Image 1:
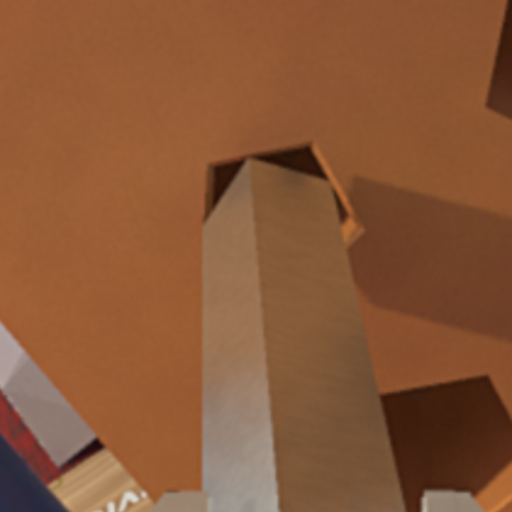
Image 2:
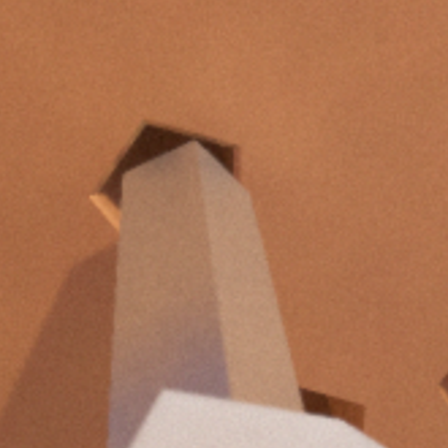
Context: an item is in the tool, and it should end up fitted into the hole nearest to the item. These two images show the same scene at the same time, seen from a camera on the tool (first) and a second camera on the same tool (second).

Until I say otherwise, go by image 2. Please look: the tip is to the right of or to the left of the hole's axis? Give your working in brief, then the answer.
Tip at (183, 201), hole at (172, 193)
Gap along the axis ≈ 4.7 mm
Pushed straight in, it lands at (183, 193)
Its miss has a component of 10.9 px to the right
Scale that way ≈ 6.14 px/mm
Offset = 10.9 / 6.14 = 1.8 mm
=> Right
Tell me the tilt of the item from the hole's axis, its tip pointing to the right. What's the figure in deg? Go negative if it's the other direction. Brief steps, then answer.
Tip at (183, 201)
50 mm back along its center line: (197, 359)
If it were straight, that would be at (180, 338)
The difference has a component of 17.2 px to the right
At about 8.75 px/mm, that's 17.2 / 8.75 = 2.0 mm
Its tail end leans asin(2.0 / 50) = 2° that way, so its tip points to the left
=> -2
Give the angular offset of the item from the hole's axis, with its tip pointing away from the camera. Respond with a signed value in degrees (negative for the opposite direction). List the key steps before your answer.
Tip at (183, 201)
50 mm back along its center line: (197, 359)
If it were straight, that would be at (180, 338)
The difference has a component of 21.0 px further from the camera
At about 7.79 px/mm, that's 21.0 / 7.79 = 2.7 mm
Its tail end leans asin(2.7 / 50) = 3° that way, so its tip points nearer to the camera
=> -3
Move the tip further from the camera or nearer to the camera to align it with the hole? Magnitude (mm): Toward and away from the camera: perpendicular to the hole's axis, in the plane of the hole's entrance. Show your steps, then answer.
Image 2: tip at (183, 201), hole at (172, 193)
Image 1: tip at (273, 225), hole at (276, 222)
Let g be the gap along the axis, d the offset away from image 2's camera, and s the offset to the right in image 2
s ≈ 1.8 mm
In image 2 it looks 1.2 mm out along the axis: 0.3 g + 0.95 d - 0.02 s = 1.2
In image 1 it looks 0.4 mm out along the axis: 0.42 g - 0.14 d - 0.89 s = 0.4
Solving: g = 4.7 mm, d = -0.2 mm
=> 0.2 mm further
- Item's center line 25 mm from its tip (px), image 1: (282, 300)
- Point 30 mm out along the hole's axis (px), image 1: (277, 321)
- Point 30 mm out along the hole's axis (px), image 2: (168, 260)
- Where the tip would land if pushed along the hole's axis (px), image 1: (273, 211)
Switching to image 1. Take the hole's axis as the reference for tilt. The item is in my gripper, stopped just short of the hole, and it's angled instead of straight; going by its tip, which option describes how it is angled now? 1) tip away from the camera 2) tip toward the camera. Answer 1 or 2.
1
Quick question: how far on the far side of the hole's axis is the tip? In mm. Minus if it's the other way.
-1.7
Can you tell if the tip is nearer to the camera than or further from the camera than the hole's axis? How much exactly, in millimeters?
1.7 mm nearer
